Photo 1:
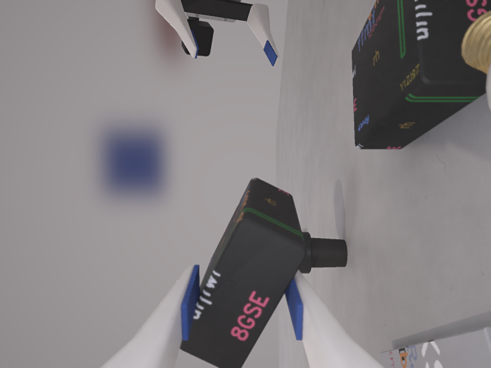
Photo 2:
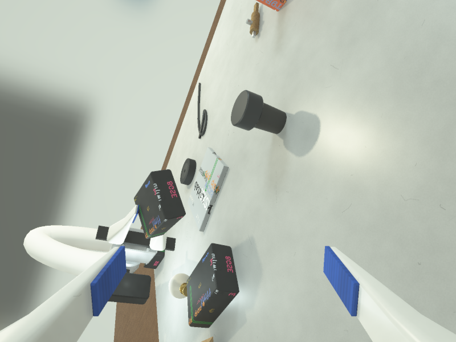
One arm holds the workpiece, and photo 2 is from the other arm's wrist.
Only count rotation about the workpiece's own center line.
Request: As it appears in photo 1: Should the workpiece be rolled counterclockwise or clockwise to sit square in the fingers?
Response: counterclockwise

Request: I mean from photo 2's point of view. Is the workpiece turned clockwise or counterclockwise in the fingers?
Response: counterclockwise

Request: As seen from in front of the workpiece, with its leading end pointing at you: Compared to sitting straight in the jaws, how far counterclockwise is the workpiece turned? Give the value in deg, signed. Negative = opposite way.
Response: 26

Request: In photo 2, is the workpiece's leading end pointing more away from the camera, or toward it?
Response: toward

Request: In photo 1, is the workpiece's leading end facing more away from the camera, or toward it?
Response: away

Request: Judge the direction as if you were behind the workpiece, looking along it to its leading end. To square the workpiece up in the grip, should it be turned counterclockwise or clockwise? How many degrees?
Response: 26° counterclockwise
